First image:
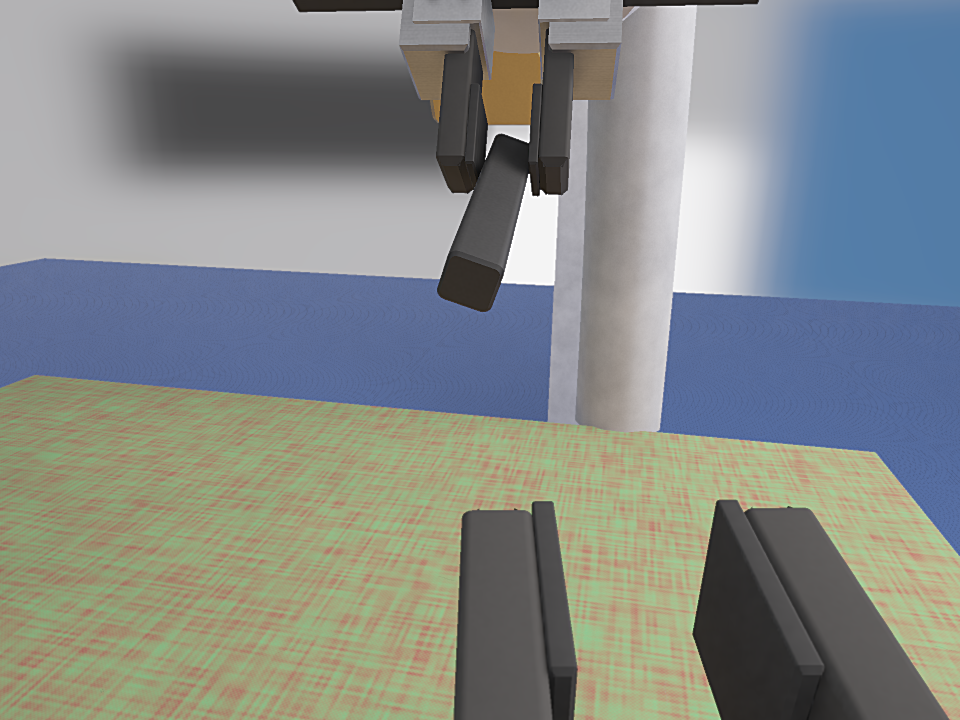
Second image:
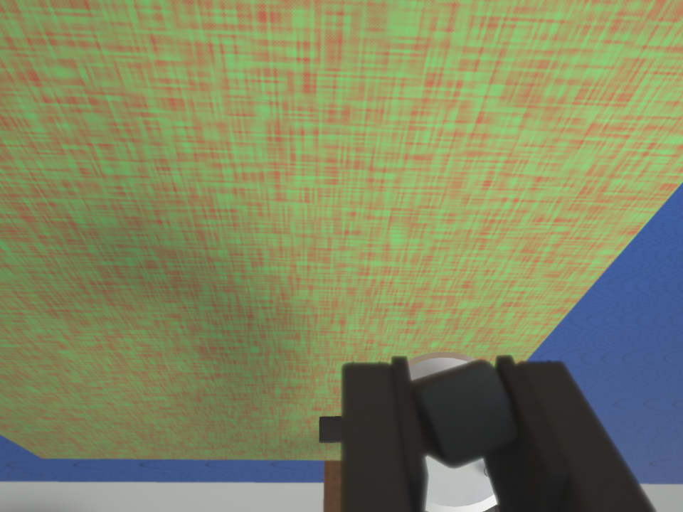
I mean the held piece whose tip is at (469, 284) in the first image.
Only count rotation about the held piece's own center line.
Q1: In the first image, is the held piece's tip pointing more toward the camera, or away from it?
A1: Toward
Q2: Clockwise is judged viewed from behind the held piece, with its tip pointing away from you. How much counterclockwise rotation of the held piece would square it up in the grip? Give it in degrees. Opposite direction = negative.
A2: -19
